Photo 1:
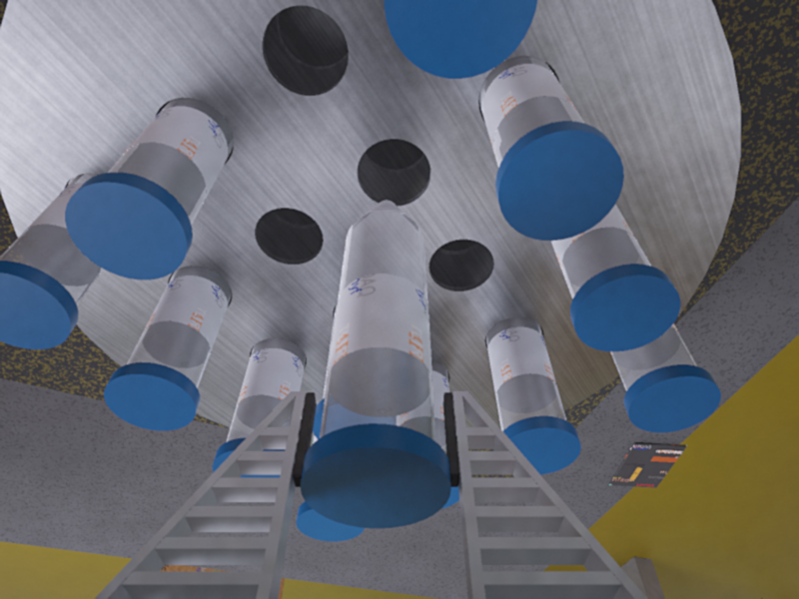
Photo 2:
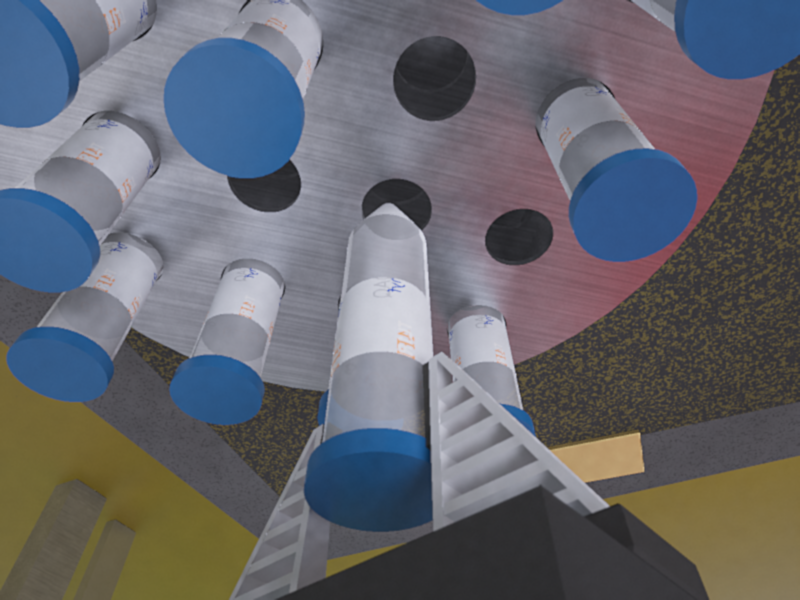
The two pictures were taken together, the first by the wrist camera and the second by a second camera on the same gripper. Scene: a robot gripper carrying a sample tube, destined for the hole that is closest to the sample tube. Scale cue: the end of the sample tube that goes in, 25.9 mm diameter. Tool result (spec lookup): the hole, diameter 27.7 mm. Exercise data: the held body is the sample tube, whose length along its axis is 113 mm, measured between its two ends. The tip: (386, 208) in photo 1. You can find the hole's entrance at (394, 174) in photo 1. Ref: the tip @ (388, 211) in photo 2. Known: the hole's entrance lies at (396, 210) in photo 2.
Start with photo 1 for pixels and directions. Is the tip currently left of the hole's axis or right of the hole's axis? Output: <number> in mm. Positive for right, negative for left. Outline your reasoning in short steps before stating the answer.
Tip at (386, 208), hole at (394, 174)
Gap along the axis ≈ 12.3 mm
Pushed straight in, it lands at (387, 191)
Its miss has a component of 6.3 px left
Scale that way ≈ 2.66 px/mm
Offset = 6.3 / 2.66 = 2.4 mm
=> -2.4
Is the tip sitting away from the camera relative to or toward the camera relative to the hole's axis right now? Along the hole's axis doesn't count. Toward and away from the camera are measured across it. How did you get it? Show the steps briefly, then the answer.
Photo 1: tip at (386, 208), hole at (394, 174)
Photo 2: tip at (388, 211), hole at (396, 210)
Let g be the gap along the axis, d the offset away from photo 1's camera, and s the offset to the right in photo 1
s ≈ -2.4 mm
In photo 1 it looks 12.1 mm out along the axis: 0.46 g + 0.89 d + 0.01 s = 12.1
In photo 2 it looks 0.3 mm out along the axis: 0.51 g - 0.65 d + 0.56 s = 0.3
Solving: g = 12.4 mm, d = 7.2 mm
=> Away
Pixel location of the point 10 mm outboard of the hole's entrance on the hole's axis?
(393, 187)
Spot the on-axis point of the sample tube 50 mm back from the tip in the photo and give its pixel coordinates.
(383, 295)
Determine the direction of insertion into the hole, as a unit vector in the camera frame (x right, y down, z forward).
[0.00, -0.65, 0.76]
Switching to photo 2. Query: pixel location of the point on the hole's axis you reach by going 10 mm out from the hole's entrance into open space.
(396, 224)
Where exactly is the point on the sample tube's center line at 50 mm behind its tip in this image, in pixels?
(385, 299)
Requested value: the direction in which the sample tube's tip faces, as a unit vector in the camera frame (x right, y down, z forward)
[0.00, -0.65, 0.76]
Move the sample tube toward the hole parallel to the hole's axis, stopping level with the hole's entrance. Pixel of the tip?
(388, 194)
